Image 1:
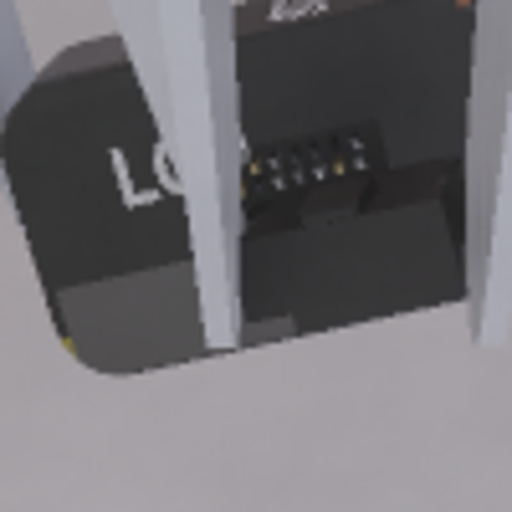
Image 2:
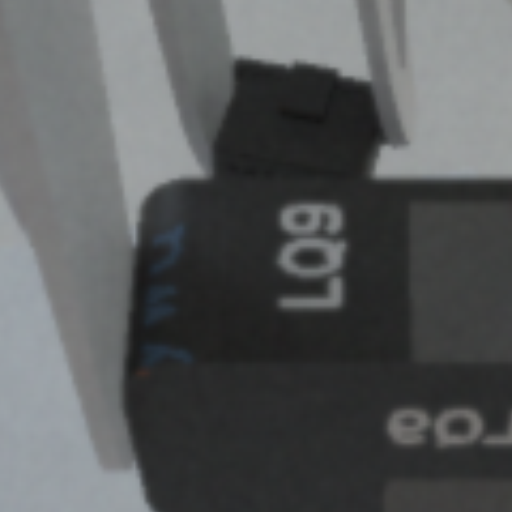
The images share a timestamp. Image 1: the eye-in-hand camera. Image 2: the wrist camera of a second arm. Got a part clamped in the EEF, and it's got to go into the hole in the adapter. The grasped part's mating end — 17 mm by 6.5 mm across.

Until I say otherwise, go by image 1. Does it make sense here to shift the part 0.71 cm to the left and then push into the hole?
Not yet. Tilt the part's rear end 12.1 degrees to the right and 3.2 degrees toward the top of the picture, pivoting on its leading end. Roll it 2.2 degrees clockwise, as seen from its rear end. Then make that move, and guide it straight in.

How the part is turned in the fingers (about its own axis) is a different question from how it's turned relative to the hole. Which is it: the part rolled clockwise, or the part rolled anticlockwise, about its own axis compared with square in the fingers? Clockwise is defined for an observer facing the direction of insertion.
anticlockwise
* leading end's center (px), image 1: (374, 208)
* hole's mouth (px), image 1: (296, 173)
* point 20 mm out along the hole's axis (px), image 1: (292, 229)
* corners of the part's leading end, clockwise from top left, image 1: (274, 193), (458, 152), (476, 224), (294, 262)
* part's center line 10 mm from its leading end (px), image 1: (351, 245)
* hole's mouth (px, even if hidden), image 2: (348, 266)
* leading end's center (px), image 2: (286, 185)
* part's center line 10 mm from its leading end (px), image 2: (307, 121)
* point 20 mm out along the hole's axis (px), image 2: (349, 127)
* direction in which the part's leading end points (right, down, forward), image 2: [-0.22, 0.86, -0.46]
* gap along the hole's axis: 1.29 cm
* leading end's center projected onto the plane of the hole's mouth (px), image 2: (283, 277)
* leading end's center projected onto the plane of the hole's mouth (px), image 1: (371, 173)
